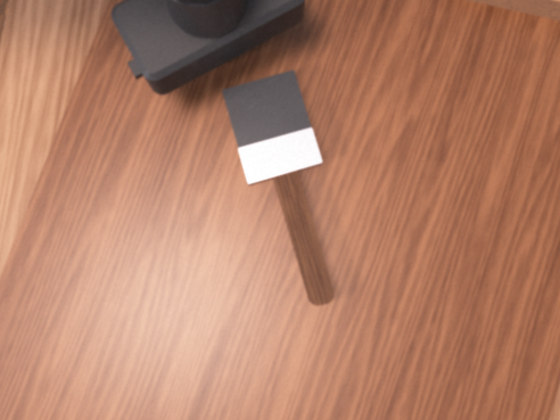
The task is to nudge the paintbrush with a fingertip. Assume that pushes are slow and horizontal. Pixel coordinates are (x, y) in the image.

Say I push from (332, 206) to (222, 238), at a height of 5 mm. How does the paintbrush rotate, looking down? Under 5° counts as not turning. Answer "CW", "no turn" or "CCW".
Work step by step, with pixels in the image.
In the image, it goes mostly left.
The center of mass is at (283, 166).
The push's line passes below the center of mass.
Pushing left, below the center of mass, turns it clockwise.
Answer: CW
